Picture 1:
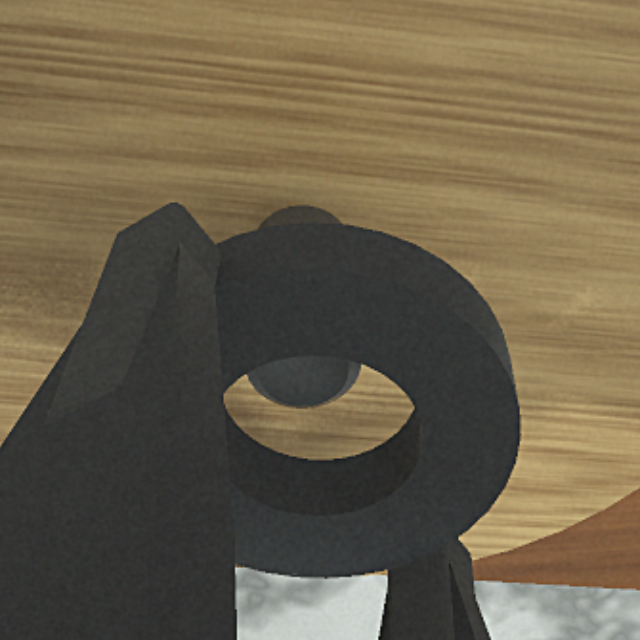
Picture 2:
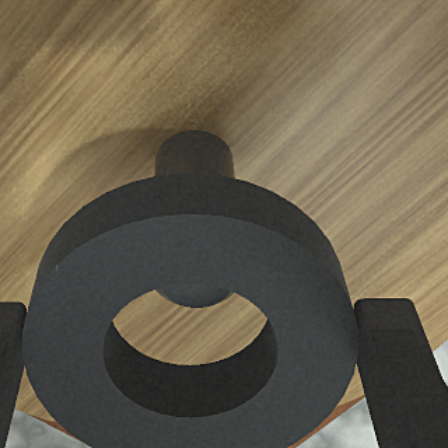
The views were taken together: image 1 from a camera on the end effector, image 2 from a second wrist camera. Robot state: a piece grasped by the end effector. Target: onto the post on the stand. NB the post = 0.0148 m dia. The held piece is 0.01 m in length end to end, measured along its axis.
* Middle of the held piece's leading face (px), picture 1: (319, 385)
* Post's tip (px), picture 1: (303, 370)
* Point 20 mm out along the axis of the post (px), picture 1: (304, 481)
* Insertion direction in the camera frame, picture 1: [-0.06, -0.52, 0.85]
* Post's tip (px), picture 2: (196, 280)
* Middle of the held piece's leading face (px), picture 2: (189, 303)
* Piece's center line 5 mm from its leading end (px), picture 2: (190, 328)
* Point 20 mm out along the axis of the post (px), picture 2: (199, 394)
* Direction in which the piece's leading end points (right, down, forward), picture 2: [0.00, -0.38, 0.92]
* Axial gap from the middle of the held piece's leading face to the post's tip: 3.1 mm
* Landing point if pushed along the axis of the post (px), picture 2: (189, 288)
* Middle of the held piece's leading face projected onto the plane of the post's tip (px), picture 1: (318, 370)
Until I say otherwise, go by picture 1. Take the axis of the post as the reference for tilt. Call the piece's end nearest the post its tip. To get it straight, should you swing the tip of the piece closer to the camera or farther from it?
farther
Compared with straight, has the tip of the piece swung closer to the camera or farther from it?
closer
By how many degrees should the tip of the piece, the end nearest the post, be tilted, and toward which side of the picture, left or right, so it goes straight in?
3° to the left
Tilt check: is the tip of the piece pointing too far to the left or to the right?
right
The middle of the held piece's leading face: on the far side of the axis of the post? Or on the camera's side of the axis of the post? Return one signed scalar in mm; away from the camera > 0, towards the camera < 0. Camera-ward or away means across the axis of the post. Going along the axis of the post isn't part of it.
0.1
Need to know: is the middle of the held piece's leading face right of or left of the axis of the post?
Right
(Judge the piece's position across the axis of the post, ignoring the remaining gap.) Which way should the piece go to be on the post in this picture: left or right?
left
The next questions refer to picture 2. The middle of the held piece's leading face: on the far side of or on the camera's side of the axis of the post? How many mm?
1.6 mm to the far side
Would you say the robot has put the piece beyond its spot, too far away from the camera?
Yes
